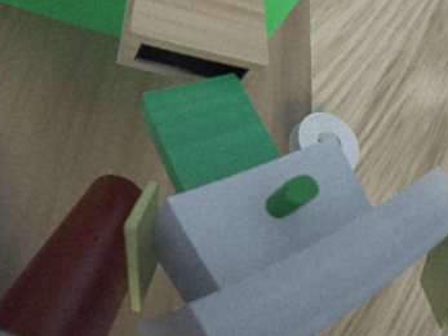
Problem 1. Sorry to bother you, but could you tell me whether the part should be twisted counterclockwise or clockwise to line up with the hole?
Clockwise
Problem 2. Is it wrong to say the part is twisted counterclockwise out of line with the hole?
No
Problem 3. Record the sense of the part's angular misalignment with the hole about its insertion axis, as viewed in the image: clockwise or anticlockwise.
anticlockwise
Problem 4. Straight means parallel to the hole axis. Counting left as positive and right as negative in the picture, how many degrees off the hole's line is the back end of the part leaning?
-25°
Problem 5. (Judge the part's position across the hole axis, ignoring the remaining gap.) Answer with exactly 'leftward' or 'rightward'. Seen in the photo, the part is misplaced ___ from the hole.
leftward
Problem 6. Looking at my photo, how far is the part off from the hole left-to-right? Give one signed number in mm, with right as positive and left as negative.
-1 mm
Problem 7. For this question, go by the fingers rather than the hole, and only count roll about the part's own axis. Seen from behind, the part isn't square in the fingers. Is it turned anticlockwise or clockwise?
clockwise
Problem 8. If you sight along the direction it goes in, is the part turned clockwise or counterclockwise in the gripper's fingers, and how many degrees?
Clockwise, 23 degrees
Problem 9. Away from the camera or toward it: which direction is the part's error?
Away from the camera.
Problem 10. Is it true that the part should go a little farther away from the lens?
No
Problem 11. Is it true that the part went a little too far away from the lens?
Yes
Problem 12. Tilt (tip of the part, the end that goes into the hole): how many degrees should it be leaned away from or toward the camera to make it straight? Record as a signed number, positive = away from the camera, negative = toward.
5°
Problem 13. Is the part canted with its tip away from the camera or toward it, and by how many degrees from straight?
Tip toward the camera, 5°
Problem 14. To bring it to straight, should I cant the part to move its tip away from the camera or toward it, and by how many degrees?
Tip away from the camera, 5°
